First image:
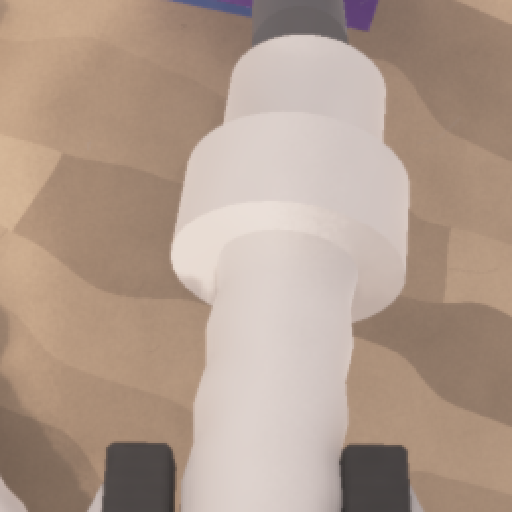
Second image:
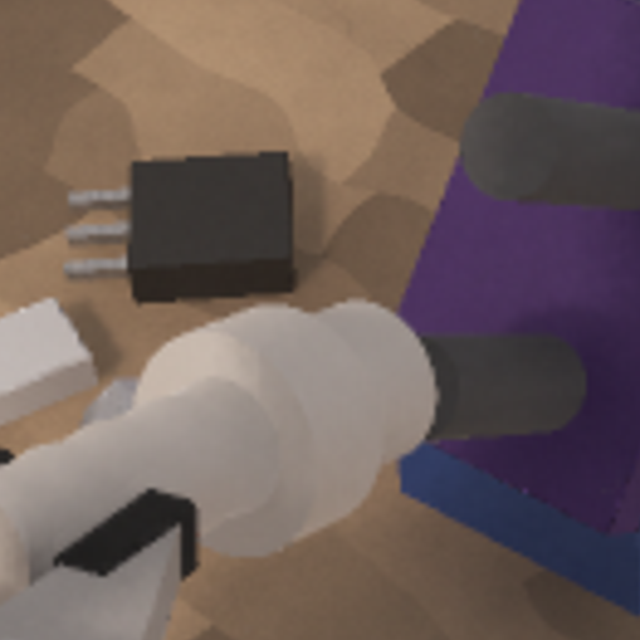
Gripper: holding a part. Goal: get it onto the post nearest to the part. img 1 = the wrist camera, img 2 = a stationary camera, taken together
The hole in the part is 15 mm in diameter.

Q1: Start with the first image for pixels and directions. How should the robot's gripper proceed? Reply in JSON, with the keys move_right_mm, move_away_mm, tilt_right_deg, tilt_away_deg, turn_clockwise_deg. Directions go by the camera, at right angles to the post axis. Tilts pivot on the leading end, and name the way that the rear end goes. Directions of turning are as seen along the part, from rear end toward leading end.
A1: {"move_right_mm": -0.9, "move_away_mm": 1.6, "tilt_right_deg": 7, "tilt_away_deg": -16, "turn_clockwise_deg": 0}
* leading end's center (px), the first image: (308, 89)
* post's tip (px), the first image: (299, 49)
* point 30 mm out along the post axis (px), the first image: (305, 166)
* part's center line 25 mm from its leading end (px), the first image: (291, 236)
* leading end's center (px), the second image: (370, 380)
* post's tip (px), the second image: (412, 389)
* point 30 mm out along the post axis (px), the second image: (301, 394)
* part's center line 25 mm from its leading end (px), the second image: (249, 434)
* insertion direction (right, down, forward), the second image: [0.39, 0.01, 0.92]
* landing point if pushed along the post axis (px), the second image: (419, 378)
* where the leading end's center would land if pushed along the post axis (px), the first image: (305, 39)
